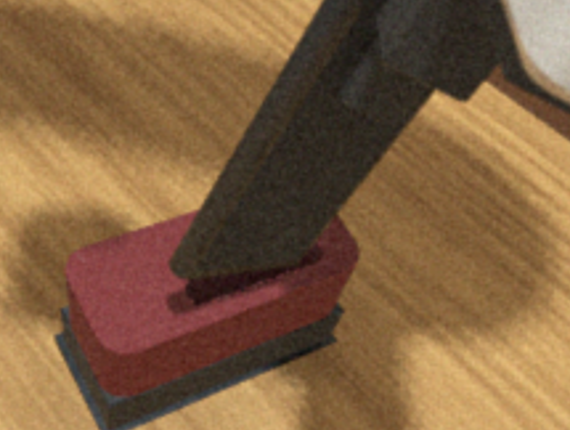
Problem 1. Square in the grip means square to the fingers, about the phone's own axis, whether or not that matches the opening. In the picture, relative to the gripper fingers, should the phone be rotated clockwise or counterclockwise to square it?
It should be rotated clockwise.
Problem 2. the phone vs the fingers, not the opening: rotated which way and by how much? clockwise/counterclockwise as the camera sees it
counterclockwise, 30°
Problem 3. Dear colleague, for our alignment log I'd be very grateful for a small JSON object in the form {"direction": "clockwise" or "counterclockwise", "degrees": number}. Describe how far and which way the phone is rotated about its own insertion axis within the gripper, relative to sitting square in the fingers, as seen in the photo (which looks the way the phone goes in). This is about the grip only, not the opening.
{"direction": "counterclockwise", "degrees": 30}
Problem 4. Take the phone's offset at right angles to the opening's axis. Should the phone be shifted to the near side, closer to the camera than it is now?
No
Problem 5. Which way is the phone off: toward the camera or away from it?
Toward the camera, 10.9 mm.
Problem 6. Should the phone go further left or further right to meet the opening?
right
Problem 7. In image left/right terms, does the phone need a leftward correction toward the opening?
No
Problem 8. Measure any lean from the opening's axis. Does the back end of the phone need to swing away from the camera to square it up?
No
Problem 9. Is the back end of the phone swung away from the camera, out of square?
Yes
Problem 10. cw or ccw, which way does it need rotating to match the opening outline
ccw
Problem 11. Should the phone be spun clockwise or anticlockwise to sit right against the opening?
anticlockwise
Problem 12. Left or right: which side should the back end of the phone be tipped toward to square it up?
Left
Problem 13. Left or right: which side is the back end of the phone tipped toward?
Right
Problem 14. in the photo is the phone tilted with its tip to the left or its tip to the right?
left
